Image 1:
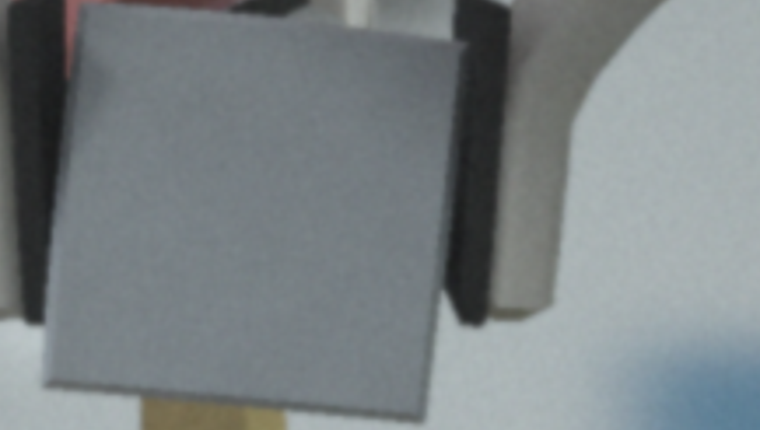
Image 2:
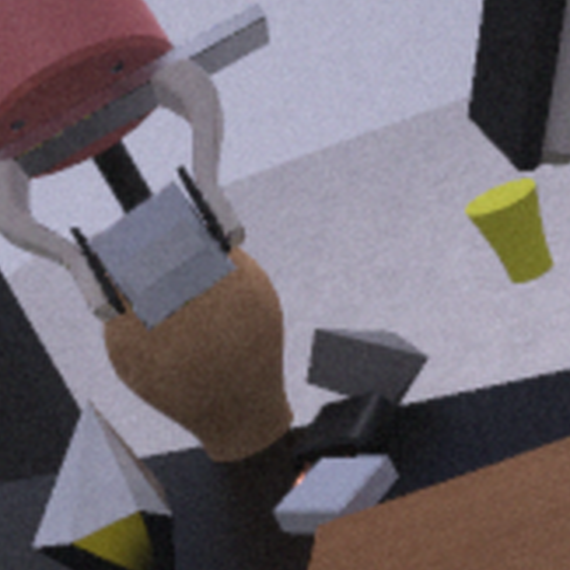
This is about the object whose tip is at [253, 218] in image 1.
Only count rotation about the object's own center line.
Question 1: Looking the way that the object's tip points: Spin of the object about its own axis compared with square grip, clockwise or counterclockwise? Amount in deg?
clockwise, 6°
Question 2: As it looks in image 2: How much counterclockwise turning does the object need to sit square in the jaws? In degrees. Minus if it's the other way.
-6
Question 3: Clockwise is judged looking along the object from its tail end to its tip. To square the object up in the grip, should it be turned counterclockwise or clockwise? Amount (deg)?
counterclockwise, 6°
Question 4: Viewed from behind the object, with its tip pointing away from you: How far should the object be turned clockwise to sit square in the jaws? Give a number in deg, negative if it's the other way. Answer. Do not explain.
-6
